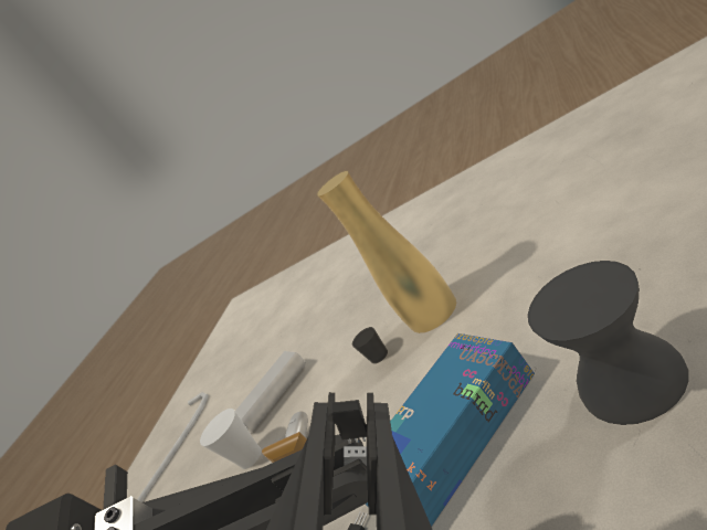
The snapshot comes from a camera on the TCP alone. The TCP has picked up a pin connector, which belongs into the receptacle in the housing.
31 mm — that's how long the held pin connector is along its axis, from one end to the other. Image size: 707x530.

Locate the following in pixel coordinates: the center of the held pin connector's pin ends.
(357, 441)

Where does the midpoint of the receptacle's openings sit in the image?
(356, 451)

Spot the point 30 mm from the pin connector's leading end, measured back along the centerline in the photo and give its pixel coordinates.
(345, 407)

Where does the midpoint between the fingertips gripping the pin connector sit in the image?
(350, 417)

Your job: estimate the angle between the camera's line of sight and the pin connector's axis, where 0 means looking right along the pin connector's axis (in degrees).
20 deg

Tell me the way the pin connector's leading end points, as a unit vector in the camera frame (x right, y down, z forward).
[0.12, 0.59, 0.80]

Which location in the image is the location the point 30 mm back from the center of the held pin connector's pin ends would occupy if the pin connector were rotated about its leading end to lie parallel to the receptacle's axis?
(358, 394)

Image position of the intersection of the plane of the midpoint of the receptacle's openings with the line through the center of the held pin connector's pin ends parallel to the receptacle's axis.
(356, 452)

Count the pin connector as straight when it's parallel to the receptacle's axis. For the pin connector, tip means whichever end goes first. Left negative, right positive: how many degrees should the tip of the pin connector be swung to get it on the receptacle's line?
-7°

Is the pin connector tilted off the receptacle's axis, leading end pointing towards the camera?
No

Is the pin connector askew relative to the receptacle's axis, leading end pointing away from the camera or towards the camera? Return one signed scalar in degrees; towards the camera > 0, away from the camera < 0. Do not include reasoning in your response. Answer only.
-8
